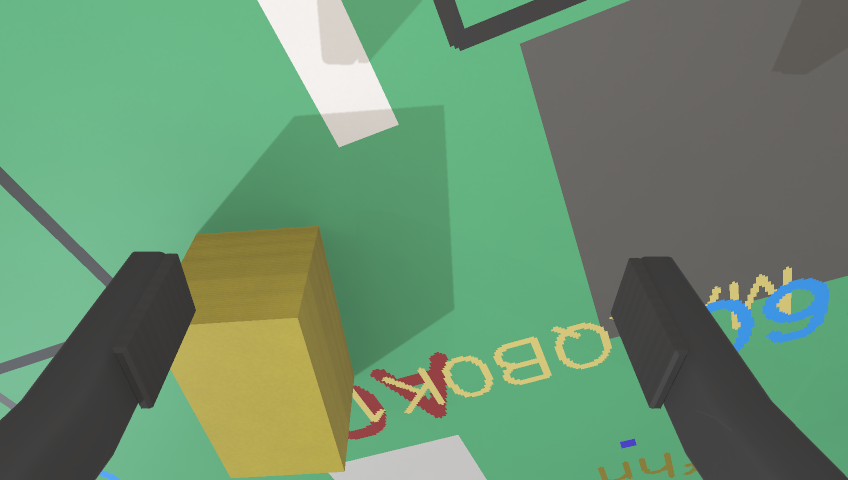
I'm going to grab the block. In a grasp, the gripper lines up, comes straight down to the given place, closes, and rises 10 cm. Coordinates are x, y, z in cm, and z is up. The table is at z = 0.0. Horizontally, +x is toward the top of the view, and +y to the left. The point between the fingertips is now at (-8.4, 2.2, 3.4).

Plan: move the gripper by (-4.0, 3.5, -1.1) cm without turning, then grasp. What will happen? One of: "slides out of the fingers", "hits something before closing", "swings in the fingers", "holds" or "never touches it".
holds
